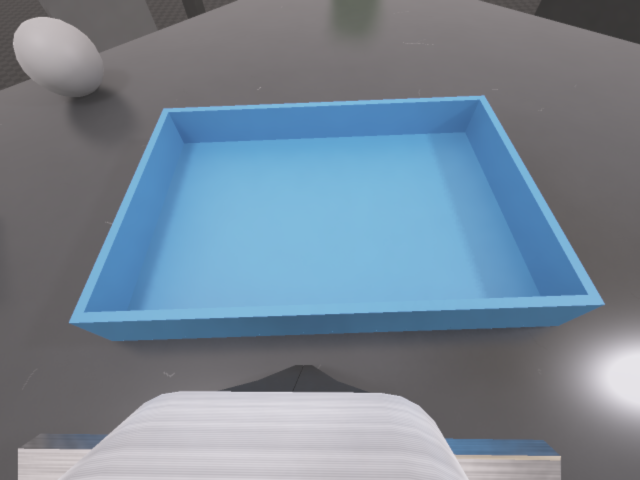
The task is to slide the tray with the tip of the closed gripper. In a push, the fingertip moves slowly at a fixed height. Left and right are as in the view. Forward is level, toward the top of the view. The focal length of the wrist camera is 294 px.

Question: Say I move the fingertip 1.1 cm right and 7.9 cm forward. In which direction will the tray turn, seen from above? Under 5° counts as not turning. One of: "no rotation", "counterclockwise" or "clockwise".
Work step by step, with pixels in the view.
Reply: The push goes from (304, 374) to (328, 216).
In the view, it goes mostly up.
The center of mass is at (327, 206).
The push's line passes through the center of mass.
Pushing up, through the center of mass, slides it with almost no turn.
Answer: no rotation

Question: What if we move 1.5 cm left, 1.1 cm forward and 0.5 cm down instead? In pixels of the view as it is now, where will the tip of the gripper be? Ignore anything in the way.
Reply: (272, 348)
